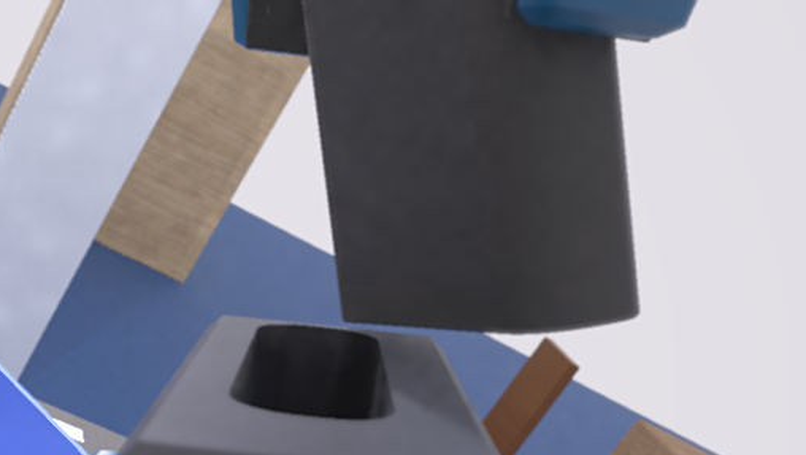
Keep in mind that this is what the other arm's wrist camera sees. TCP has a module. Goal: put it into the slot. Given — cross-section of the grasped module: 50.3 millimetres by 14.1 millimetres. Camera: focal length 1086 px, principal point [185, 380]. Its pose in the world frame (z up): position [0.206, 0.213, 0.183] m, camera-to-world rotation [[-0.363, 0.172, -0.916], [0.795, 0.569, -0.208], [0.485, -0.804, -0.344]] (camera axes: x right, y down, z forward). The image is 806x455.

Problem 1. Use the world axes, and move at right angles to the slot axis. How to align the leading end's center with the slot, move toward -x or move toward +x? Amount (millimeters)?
12.1 mm +x

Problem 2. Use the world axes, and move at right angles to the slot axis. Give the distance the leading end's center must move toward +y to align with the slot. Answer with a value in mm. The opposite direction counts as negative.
-13.1

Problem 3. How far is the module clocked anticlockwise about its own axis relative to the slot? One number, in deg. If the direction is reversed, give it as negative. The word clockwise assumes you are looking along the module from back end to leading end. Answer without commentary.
23

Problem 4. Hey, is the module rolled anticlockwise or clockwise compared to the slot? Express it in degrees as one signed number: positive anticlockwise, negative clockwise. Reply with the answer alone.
23

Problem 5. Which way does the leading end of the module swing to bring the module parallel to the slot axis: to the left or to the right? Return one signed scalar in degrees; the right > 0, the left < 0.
-14

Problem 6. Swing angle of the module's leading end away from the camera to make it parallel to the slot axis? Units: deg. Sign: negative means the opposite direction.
3

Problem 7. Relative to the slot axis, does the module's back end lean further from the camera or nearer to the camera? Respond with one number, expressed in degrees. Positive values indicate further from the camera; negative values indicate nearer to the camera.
3

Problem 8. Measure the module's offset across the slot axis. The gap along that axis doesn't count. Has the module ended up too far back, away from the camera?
Yes

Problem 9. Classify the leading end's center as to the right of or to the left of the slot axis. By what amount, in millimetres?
16.5 mm right

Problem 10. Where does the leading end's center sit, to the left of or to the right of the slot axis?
right

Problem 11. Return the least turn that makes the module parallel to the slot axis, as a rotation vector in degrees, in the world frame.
[-14, 0, 0]

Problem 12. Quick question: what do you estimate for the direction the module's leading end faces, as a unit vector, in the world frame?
[0.01, 0.65, -0.76]

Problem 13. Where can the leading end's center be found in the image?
[467, 318]

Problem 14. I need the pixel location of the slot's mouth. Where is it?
[314, 362]

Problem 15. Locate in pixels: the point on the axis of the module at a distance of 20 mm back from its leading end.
[448, 146]

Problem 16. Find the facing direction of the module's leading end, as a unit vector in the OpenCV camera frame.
[0.14, 0.98, 0.12]

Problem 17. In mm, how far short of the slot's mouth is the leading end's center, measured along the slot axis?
5.5 mm

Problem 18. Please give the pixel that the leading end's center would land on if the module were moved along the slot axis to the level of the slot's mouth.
[461, 364]
